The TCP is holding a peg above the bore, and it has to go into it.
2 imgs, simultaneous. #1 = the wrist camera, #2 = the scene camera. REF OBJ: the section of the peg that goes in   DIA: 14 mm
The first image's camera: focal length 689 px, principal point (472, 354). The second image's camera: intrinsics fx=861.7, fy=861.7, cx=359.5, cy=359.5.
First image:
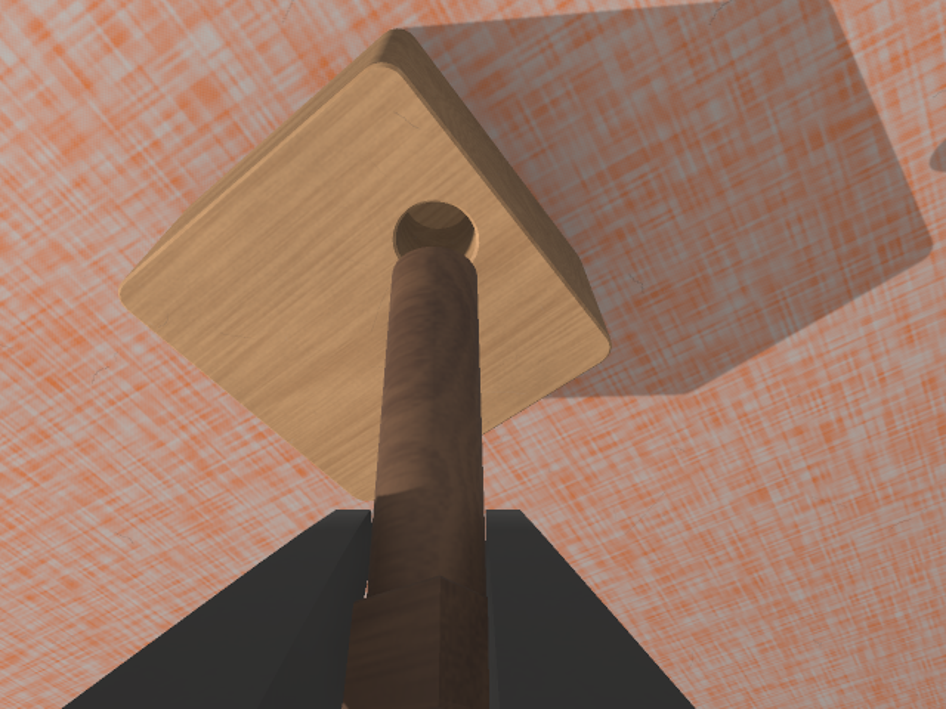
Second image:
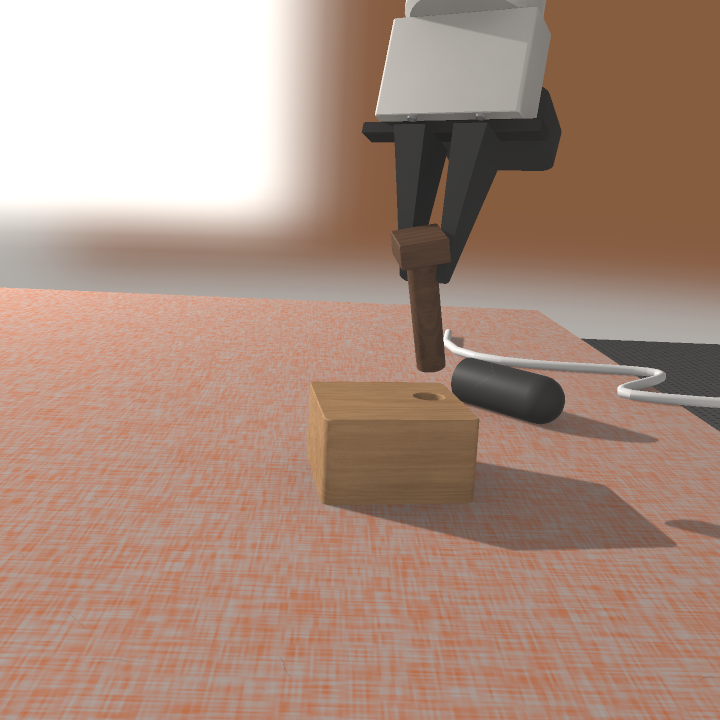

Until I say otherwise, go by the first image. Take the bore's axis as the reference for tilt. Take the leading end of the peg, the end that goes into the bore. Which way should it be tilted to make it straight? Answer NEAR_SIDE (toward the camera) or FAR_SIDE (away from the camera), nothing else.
FAR_SIDE
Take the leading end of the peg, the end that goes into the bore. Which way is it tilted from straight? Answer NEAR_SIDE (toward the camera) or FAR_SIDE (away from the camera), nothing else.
NEAR_SIDE
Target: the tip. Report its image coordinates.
(434, 278)
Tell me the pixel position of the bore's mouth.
(436, 241)
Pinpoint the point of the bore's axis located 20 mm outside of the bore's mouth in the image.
(433, 292)
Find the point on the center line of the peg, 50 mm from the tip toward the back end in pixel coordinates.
(427, 579)
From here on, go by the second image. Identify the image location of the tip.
(431, 365)
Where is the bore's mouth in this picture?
(429, 396)
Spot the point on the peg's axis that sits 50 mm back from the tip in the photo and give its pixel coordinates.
(422, 269)
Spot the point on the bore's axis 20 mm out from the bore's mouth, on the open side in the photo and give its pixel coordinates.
(431, 355)
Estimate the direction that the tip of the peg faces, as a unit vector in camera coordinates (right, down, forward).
[0.12, 0.88, 0.46]
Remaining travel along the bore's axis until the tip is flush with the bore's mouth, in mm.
15.3 mm
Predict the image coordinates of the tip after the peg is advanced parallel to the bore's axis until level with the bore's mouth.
(429, 396)
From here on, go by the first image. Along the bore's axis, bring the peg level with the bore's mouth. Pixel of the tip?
(436, 240)
